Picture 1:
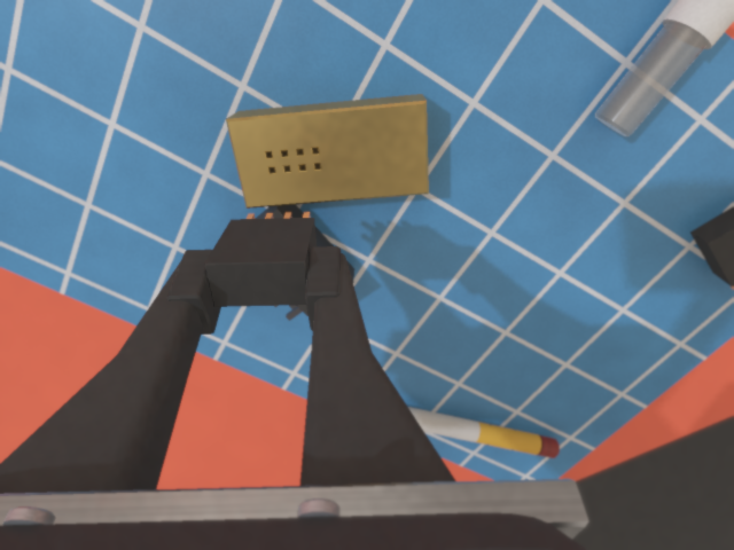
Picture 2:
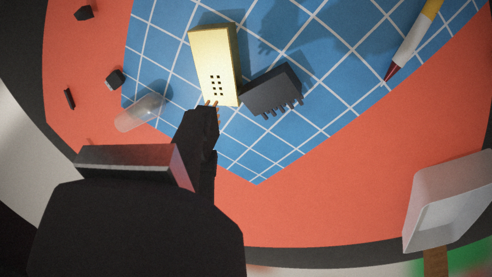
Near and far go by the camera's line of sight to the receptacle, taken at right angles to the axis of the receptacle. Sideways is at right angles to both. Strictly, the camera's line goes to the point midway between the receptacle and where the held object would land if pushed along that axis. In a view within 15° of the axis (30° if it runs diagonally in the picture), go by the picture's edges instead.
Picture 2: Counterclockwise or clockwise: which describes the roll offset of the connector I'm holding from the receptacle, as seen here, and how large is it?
Clockwise, 4.2°.
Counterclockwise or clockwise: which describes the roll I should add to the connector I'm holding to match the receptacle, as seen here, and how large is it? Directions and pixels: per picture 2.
Counterclockwise, 4.2°.
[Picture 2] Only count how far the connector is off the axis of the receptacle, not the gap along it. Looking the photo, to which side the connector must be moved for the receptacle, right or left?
Left
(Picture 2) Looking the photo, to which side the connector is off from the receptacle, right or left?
Right
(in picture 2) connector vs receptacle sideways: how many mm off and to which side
8.1 mm, right
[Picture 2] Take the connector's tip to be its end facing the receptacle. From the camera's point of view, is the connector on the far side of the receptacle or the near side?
The near side
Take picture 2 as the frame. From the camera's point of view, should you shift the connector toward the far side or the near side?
The far side
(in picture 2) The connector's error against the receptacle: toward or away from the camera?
Toward
